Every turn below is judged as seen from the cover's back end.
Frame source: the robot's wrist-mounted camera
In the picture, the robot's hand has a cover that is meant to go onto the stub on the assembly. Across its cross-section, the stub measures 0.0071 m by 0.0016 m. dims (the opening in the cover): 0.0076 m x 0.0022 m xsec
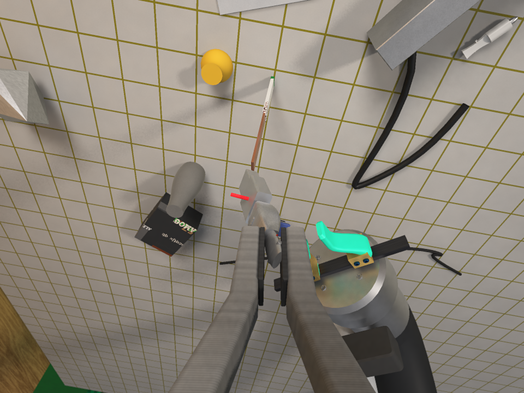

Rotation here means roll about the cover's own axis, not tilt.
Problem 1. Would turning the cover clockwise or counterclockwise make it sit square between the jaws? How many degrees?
counterclockwise, 21°
